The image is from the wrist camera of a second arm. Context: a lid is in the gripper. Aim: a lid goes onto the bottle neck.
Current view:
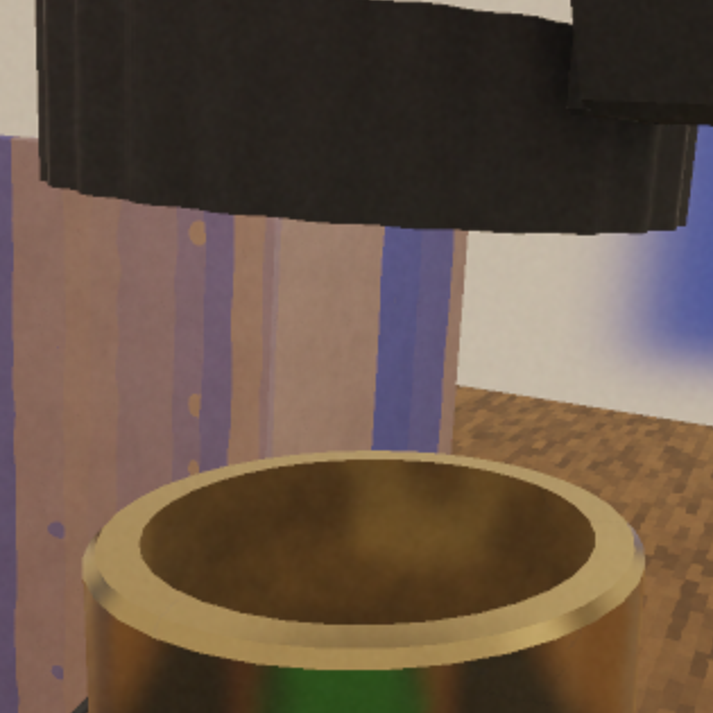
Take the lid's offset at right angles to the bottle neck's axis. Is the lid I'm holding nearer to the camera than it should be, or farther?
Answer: It's farther than it should be.
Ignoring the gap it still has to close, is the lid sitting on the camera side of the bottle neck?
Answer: No
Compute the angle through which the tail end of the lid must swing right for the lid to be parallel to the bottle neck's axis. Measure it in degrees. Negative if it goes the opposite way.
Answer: -2
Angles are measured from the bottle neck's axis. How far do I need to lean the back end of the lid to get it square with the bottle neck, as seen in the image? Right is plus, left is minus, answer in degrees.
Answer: -2°
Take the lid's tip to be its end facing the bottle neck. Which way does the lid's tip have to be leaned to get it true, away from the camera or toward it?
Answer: Toward
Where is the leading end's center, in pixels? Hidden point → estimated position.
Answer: (377, 196)
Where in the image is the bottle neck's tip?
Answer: (374, 523)
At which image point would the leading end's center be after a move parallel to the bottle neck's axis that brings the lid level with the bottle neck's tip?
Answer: (372, 496)
